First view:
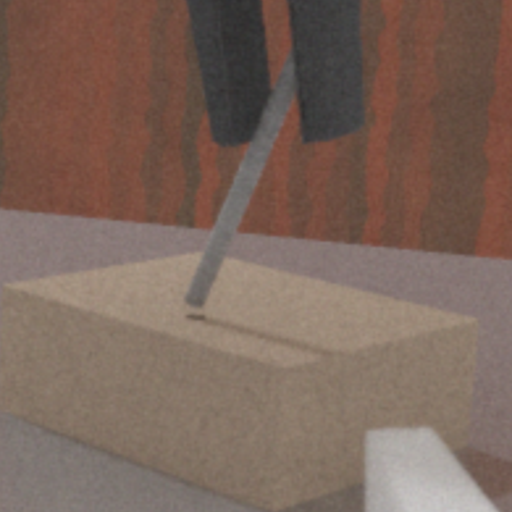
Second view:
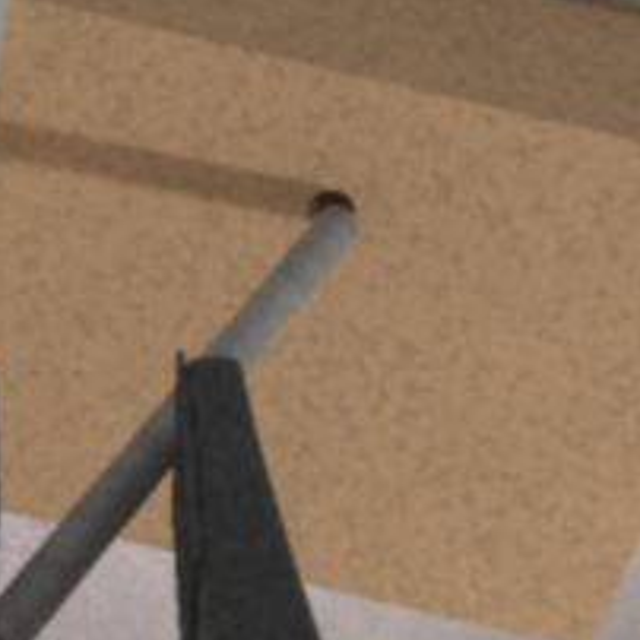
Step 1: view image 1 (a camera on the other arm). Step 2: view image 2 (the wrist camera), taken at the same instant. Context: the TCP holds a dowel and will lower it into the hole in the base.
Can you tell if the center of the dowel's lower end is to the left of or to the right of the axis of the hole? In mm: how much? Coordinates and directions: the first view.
Left, 0.7 mm
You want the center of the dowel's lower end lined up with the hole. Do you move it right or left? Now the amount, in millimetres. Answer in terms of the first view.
Right, 0.7 mm
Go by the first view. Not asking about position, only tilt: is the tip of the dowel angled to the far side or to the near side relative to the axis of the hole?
Far side
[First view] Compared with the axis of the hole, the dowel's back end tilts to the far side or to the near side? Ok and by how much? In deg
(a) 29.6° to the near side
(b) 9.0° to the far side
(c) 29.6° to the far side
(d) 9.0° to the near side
d
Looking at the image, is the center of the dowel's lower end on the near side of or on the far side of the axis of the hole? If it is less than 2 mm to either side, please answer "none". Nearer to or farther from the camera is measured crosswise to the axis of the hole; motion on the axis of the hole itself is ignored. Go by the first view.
none
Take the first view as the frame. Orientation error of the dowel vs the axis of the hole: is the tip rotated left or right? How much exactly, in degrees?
Left, 18.2°
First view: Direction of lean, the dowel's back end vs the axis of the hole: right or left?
Right
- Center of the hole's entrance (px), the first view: (196, 317)
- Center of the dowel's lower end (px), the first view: (193, 303)
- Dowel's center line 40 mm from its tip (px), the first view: (274, 115)
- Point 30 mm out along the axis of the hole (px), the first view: (205, 161)
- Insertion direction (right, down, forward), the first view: [-0.05, 0.98, 0.19]
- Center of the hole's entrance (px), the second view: (331, 210)
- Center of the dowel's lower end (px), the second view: (338, 224)
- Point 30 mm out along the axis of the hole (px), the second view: (308, 403)
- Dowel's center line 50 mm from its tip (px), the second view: (65, 558)
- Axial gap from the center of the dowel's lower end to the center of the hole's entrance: 2.6 mm
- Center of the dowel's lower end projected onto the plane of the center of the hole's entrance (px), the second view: (339, 210)
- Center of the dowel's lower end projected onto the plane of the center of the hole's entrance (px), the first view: (192, 316)
